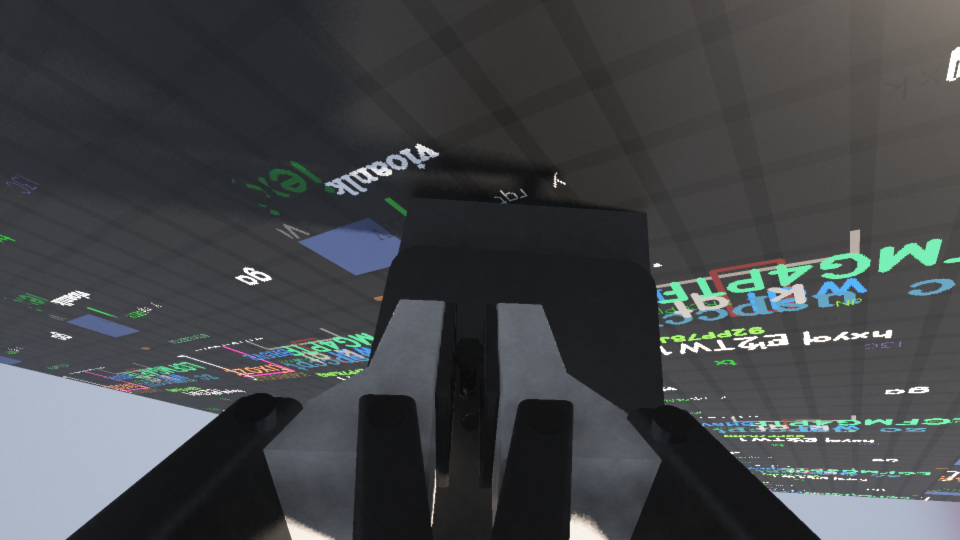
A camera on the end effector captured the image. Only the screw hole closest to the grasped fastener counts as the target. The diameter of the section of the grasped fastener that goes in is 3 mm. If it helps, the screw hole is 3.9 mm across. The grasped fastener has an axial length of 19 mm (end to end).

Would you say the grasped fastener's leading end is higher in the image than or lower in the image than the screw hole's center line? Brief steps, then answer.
Tip at (467, 392), screw hole at (471, 421)
Gap along the axis ≈ 0.3 mm
Pushed straight in, it lands at (467, 393)
Its miss has a component of 27.7 px up in the image
Scale that way ≈ 5.22 px/mm
Offset = 27.7 / 5.22 = 5.3 mm
Answer: higher
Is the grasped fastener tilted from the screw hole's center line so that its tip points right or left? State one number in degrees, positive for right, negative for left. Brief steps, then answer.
Tip at (467, 392)
10 mm back along its center line: (468, 372)
If it were straight, that would be at (463, 379)
The difference has a component of 4.4 px right
At about 5.59 px/mm, that's 4.4 / 5.59 = 0.8 mm
Its tail end leans asin(0.8 / 10) = 5° that way, so its tip points left
Answer: -5
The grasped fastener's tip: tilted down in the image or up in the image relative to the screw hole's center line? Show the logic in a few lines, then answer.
Tip at (467, 392)
10 mm back along its center line: (468, 372)
If it were straight, that would be at (463, 379)
The difference has a component of 6.6 px up in the image
At about 5.51 px/mm, that's 6.6 / 5.51 = 1.2 mm
Its tail end leans asin(1.2 / 10) = 7° that way, so its tip points down in the image
Answer: down
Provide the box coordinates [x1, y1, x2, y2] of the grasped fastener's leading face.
[459, 385, 475, 400]
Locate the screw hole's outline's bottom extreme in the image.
(471, 431)
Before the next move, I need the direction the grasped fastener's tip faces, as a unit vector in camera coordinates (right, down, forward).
[-0.05, 0.57, 0.82]
